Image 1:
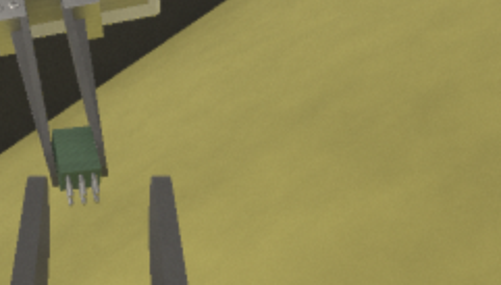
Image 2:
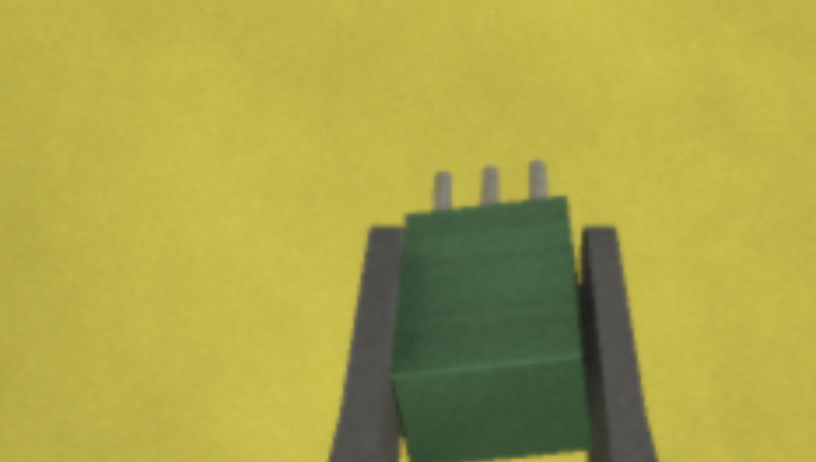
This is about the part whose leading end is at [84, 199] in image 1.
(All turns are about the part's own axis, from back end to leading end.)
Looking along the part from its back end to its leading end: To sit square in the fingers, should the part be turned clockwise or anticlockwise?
Clockwise

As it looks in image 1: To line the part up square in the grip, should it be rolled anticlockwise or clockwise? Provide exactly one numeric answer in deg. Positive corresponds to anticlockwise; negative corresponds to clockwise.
+7.7

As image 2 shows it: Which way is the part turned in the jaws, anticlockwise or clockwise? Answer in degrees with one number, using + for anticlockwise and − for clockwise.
+7.7

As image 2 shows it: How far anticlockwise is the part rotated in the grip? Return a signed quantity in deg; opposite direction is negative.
+7.7
